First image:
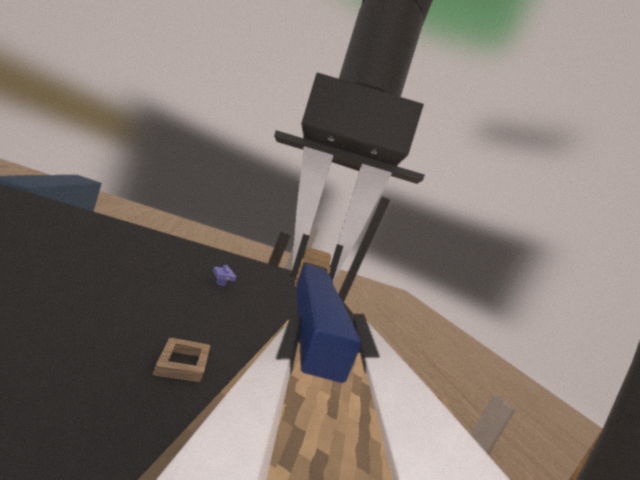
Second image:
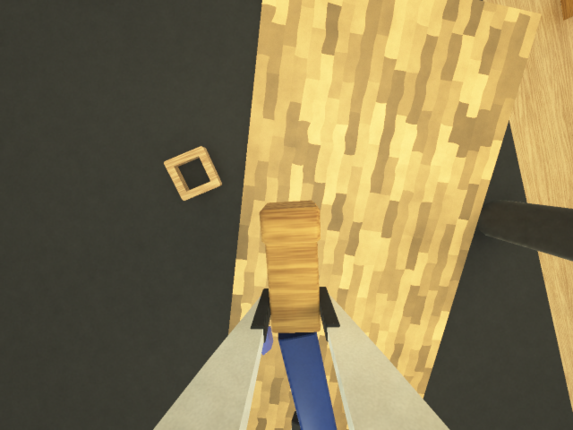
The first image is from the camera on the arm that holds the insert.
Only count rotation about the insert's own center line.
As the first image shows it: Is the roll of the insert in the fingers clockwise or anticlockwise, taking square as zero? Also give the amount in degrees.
Clockwise, 23°

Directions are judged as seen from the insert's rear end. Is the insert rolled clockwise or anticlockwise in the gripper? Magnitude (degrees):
Clockwise, 23°
